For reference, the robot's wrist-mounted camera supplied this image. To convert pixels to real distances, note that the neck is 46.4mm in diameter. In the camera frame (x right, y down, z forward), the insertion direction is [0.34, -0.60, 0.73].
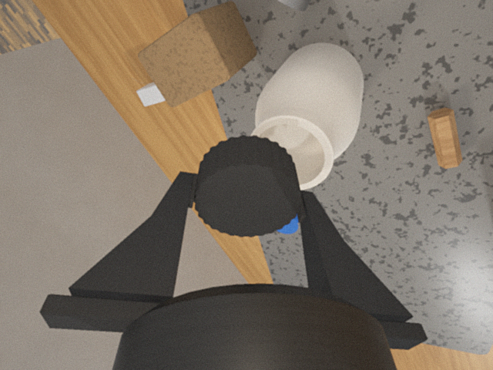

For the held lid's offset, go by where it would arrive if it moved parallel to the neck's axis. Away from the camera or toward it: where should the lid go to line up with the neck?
Toward it

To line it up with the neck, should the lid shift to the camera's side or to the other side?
the camera's side

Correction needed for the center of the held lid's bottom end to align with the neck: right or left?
Right

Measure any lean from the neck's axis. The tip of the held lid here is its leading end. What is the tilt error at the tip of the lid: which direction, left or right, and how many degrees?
Left, 21°

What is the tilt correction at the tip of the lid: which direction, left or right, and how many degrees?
Right, 21°

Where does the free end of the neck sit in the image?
(288, 156)

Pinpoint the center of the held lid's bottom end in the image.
(247, 175)

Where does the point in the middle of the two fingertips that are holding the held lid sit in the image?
(247, 184)

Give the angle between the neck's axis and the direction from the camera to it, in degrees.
35°

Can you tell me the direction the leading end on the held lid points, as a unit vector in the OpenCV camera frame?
[-0.02, -0.69, 0.72]

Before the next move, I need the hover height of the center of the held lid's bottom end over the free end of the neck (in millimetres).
14.0 mm

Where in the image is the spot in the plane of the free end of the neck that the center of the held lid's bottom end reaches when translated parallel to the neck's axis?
(255, 161)

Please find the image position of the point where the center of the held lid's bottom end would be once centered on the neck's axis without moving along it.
(281, 171)

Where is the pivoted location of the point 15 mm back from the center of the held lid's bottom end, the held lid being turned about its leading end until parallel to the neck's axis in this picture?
(236, 193)
